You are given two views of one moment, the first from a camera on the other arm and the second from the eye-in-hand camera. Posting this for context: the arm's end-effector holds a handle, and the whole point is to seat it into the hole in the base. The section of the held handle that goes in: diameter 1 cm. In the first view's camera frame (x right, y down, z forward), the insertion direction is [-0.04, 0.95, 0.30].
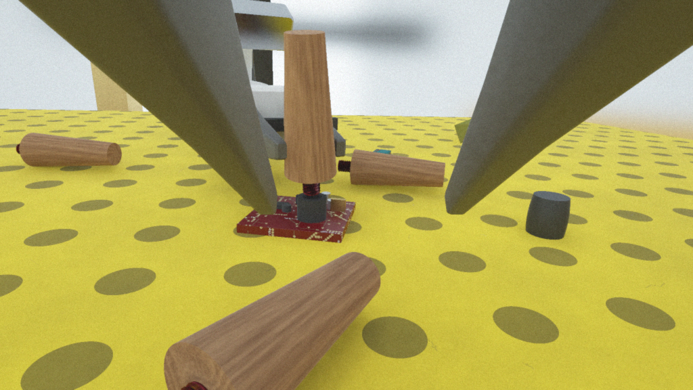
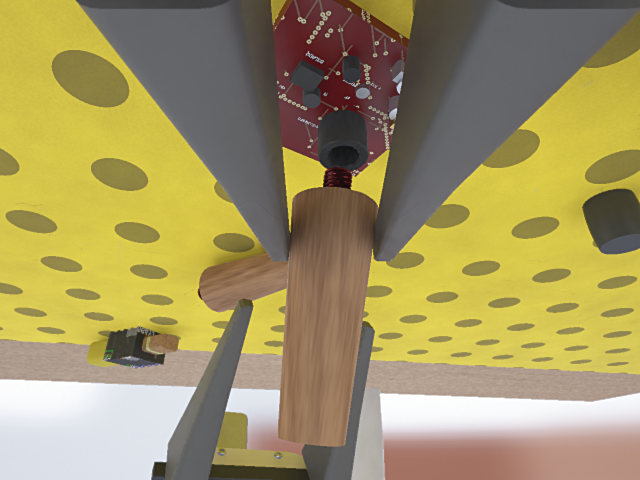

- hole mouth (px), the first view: x=311, y=196
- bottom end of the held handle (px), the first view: x=311, y=191
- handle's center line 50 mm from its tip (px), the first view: x=307, y=103
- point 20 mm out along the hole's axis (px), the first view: x=312, y=161
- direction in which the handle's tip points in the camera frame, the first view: [0.00, 0.88, 0.48]
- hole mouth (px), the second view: x=343, y=157
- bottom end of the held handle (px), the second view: x=338, y=173
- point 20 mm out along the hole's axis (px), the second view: x=345, y=207
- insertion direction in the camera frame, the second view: [0.00, -0.88, 0.48]
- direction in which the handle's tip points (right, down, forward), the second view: [0.11, -0.94, 0.33]
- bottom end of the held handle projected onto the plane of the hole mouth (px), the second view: x=338, y=165
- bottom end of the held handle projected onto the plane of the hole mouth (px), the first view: x=311, y=198

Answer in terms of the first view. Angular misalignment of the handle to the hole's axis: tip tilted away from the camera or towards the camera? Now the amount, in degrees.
away, 11°

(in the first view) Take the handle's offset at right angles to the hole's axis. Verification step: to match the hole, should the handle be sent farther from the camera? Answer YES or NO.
YES

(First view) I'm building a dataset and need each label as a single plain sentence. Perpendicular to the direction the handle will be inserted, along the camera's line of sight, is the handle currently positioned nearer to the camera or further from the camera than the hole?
It is positioned nearer to the camera.

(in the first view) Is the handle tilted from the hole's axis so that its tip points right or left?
right

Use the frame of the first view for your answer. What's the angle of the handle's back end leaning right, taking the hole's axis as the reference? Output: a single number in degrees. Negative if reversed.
-3

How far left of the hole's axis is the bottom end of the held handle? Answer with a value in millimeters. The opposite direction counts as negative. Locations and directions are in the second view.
1.9

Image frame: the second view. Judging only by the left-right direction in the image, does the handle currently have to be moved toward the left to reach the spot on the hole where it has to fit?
No
